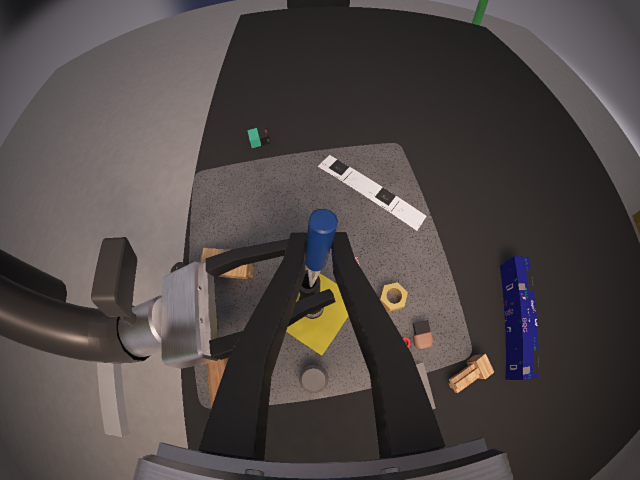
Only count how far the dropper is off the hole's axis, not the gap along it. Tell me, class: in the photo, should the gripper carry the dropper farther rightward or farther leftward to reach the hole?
It should carry it farther leftward.

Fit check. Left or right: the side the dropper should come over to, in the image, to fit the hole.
Left

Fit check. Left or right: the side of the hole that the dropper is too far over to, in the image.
Right

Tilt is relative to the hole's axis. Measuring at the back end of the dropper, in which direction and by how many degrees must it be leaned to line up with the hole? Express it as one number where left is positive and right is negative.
+5°

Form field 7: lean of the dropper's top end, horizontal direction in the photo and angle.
Right, 5°

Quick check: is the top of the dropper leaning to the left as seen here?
No.

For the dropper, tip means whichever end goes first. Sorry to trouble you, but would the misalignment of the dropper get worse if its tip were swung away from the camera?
No

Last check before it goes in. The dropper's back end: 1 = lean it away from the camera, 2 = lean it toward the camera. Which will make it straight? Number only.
2

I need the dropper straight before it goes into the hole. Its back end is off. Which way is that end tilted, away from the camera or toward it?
Away from the camera.

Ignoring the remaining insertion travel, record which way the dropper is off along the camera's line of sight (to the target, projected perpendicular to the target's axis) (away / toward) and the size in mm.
Toward, 4.2 mm

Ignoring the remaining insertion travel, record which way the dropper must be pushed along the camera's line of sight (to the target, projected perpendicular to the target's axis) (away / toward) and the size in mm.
Away, 4.2 mm

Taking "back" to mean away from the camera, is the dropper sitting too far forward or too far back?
too far forward
